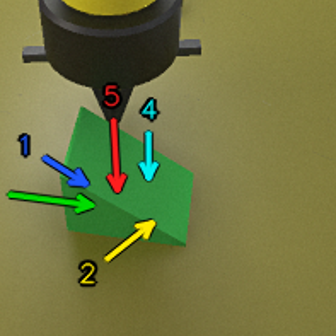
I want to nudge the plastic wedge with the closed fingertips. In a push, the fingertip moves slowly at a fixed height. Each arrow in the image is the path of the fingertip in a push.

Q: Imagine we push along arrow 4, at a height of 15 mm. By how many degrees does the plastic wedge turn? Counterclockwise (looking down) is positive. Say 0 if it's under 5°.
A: -22
